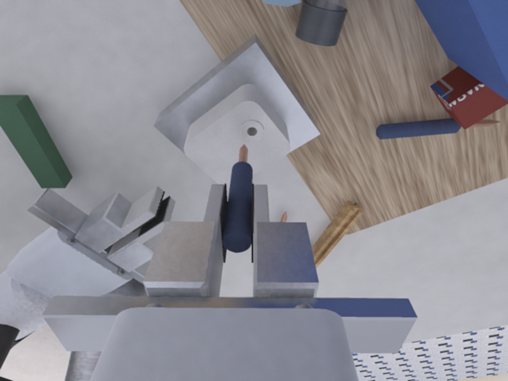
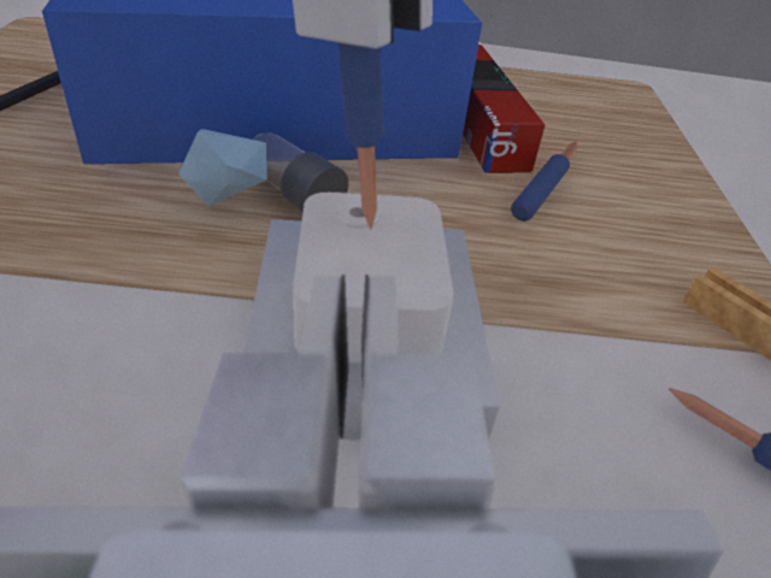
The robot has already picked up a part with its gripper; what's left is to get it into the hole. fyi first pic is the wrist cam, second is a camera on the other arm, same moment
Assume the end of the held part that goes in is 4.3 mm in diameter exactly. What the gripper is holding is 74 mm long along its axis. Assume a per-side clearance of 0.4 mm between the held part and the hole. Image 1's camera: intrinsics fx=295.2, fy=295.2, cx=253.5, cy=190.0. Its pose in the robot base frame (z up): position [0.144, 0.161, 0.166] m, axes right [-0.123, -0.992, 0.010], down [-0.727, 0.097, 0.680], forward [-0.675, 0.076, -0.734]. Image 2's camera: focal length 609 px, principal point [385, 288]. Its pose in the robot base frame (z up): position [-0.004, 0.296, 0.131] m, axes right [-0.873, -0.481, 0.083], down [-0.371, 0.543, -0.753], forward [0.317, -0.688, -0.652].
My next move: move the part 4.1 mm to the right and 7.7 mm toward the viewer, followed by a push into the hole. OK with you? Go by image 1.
Not yet. Tilt the part's tail end 8.0° away from the viewer, pivoting on its tip. Then make that move, and slide it straight in.
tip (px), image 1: [244, 144]
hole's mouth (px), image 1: [252, 131]
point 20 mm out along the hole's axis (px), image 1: [252, 154]
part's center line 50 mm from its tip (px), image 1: [240, 201]
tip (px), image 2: [370, 228]
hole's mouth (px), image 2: [358, 212]
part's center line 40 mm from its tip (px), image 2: [361, 81]
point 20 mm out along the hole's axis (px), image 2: [362, 148]
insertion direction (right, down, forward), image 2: [-0.08, 0.75, 0.65]
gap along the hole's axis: 0.2 mm
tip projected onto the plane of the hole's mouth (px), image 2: [370, 229]
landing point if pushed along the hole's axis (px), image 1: [244, 144]
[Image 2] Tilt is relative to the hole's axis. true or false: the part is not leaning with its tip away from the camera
true
